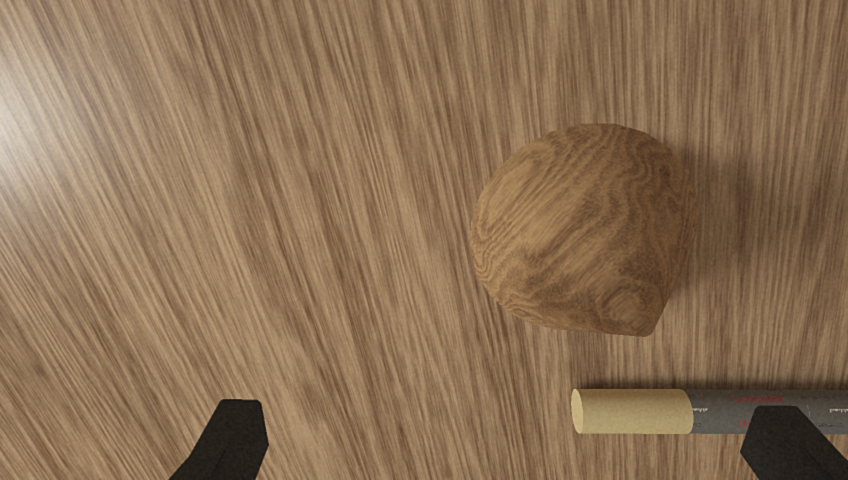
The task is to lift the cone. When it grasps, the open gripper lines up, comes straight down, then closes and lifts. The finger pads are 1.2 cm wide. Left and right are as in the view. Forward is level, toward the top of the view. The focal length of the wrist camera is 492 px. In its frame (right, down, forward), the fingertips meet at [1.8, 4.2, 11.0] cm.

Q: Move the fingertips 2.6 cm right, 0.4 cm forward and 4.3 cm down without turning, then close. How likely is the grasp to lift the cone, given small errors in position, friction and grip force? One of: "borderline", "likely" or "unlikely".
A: borderline

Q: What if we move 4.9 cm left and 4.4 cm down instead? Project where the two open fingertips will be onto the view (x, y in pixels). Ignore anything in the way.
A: [152, 314] and [500, 317]

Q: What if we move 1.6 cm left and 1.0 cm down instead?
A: [213, 391] and [653, 396]
